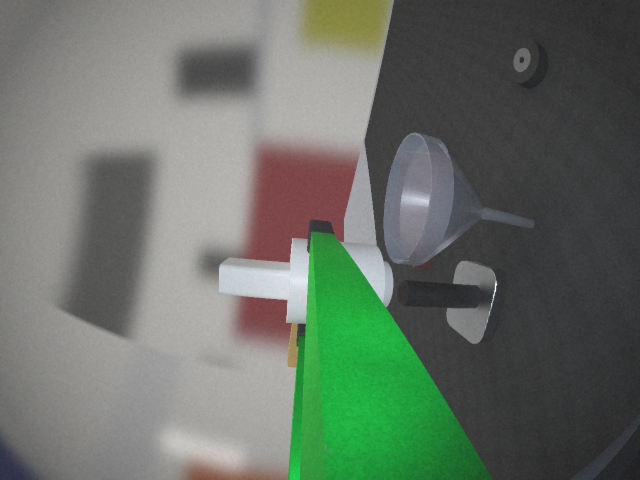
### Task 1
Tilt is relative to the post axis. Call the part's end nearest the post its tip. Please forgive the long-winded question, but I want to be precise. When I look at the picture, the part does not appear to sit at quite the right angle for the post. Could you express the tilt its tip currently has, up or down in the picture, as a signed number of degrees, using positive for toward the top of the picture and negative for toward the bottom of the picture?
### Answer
+3°
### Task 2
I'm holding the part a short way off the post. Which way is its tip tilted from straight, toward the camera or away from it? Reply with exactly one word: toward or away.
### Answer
away
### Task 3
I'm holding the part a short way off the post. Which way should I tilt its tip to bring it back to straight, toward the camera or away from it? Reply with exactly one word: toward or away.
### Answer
toward
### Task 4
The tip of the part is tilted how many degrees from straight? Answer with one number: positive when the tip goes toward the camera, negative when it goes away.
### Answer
-5°
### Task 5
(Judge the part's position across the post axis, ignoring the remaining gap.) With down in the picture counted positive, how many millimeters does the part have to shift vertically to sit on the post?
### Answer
3.7 mm
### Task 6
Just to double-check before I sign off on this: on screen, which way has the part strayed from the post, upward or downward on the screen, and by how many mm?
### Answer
Upward, 3.7 mm
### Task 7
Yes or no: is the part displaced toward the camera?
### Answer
Yes
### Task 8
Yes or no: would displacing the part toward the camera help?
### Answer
No
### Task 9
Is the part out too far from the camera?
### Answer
No
